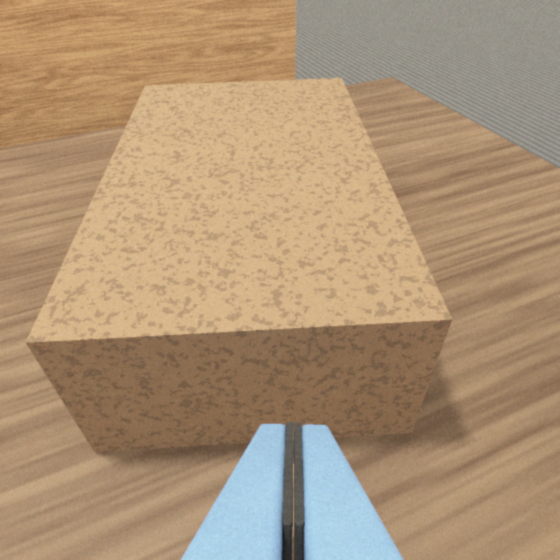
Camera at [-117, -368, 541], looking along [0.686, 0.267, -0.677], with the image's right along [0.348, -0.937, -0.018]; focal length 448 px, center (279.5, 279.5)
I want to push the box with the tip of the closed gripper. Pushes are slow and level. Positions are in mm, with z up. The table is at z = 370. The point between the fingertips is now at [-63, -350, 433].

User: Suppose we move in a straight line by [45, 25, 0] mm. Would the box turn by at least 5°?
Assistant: No.

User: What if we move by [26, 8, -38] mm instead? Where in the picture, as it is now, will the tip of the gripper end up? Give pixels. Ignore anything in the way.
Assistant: [296, 417]

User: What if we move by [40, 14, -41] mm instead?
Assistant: [293, 388]

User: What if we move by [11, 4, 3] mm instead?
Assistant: [292, 392]

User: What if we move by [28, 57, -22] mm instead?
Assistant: [171, 352]

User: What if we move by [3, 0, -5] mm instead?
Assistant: [297, 435]

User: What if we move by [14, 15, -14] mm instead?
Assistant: [261, 404]
